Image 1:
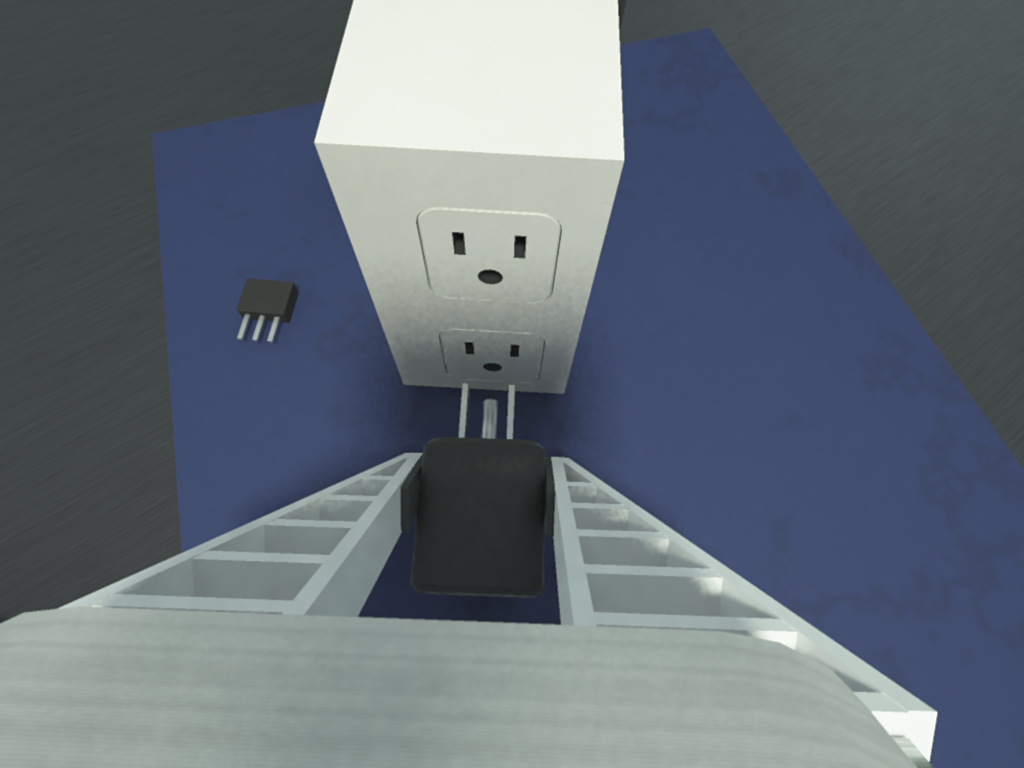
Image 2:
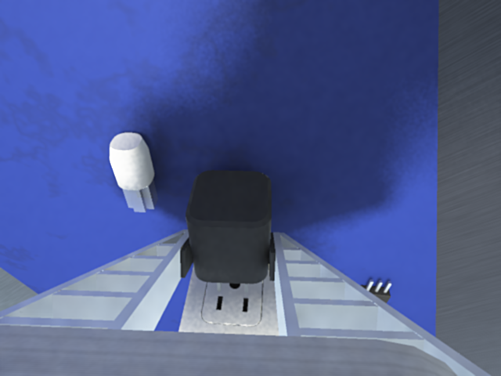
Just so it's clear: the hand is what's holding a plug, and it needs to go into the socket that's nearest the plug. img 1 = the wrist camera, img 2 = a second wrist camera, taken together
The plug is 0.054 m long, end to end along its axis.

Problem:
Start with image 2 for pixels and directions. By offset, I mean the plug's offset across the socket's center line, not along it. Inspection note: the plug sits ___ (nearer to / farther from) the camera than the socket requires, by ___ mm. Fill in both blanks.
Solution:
Farther from, 3 mm

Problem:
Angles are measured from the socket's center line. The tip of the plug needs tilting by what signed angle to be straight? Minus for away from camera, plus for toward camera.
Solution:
-3°

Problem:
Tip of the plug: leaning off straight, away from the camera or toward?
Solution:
Toward

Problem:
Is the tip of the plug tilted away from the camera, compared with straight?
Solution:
No
